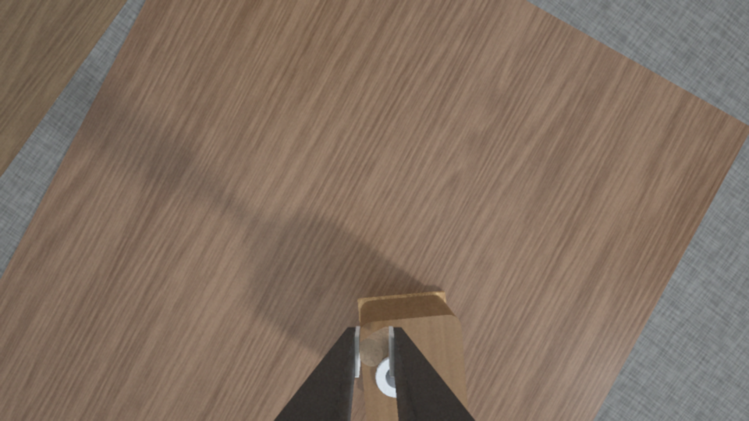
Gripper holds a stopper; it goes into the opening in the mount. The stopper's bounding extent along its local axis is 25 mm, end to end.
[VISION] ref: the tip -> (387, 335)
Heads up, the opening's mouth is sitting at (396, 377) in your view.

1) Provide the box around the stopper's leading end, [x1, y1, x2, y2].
[379, 326, 395, 344]
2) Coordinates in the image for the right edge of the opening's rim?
(407, 375)
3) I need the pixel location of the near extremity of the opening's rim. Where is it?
(394, 366)
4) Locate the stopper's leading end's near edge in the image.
(386, 326)
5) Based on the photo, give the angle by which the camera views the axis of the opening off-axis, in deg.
27
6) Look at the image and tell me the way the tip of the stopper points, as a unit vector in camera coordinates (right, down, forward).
[0.35, 0.03, 0.94]
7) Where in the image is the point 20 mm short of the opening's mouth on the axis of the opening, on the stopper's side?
(400, 398)
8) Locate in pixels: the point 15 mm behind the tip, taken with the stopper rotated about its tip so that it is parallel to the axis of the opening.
(389, 347)
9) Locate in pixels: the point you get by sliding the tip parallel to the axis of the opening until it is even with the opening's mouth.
(387, 333)
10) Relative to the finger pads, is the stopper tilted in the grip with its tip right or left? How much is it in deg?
21° right
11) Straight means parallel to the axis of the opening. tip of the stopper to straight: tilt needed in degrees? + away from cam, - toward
-7°
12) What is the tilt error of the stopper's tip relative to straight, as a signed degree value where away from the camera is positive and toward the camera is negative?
+7°
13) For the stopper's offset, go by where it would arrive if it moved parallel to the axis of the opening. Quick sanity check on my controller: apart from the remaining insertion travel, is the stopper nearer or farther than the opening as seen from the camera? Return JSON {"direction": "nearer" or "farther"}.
{"direction": "nearer"}
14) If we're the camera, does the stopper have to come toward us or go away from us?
away from us
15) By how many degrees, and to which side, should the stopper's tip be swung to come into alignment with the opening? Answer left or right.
21 degrees, left
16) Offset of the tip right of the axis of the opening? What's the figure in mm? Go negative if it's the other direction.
-1.0
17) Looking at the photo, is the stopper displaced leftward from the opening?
Yes
